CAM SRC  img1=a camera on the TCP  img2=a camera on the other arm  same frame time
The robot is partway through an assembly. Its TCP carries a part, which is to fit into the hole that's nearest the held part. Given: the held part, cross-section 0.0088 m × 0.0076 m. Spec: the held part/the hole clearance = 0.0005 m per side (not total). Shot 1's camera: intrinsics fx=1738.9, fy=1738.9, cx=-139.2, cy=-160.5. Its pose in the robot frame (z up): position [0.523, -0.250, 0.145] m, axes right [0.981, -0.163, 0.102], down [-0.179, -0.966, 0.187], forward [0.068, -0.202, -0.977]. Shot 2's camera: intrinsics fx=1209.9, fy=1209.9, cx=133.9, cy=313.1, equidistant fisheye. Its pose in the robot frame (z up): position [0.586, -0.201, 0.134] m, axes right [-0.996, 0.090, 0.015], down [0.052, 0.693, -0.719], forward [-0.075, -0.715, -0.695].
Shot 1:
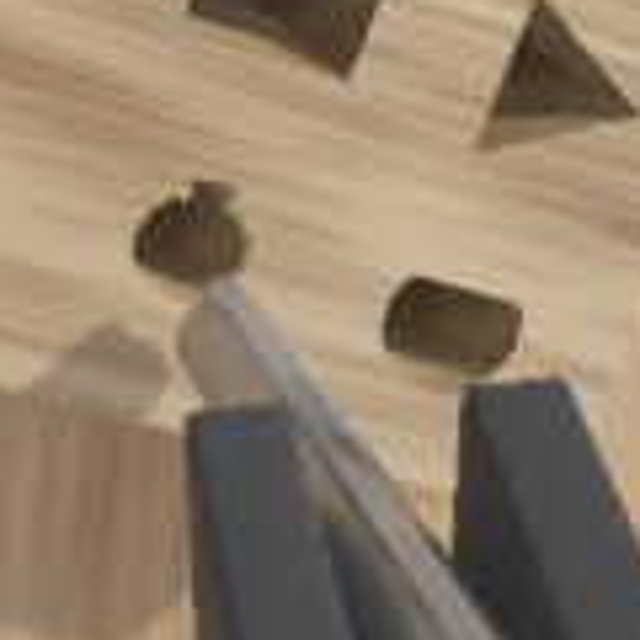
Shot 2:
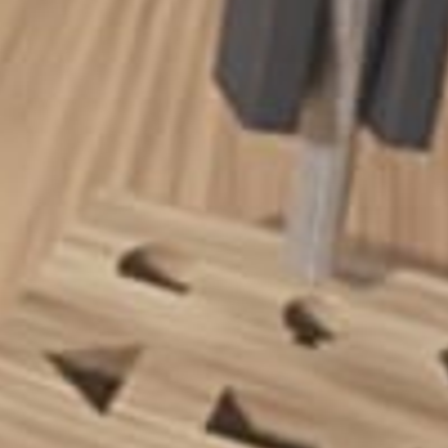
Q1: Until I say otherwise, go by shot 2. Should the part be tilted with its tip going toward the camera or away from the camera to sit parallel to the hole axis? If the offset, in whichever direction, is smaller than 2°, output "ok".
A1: ok
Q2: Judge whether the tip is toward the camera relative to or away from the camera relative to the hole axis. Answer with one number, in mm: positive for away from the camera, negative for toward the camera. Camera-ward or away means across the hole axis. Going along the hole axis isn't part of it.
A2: +4.2
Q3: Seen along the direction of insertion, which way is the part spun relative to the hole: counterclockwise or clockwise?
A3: It's spun counterclockwise.
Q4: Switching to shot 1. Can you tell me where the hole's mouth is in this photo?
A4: (189, 251)
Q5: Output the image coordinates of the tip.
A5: (224, 336)
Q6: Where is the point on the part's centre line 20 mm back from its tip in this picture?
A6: (323, 487)
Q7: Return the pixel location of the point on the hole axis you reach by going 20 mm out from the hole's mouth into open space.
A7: (278, 381)
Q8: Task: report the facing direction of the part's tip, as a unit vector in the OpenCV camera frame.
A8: [-0.10, -0.19, 0.98]
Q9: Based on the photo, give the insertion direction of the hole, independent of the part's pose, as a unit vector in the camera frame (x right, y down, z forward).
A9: [-0.10, -0.19, 0.98]
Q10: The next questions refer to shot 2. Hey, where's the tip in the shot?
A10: (310, 264)
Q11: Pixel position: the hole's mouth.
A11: (316, 317)
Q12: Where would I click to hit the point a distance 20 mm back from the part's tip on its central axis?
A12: (328, 139)
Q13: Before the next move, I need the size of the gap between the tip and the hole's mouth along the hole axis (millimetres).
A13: 5.2
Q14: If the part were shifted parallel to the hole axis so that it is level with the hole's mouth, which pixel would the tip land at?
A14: (305, 293)
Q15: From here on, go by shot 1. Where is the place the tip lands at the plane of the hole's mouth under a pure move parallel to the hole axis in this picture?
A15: (203, 305)
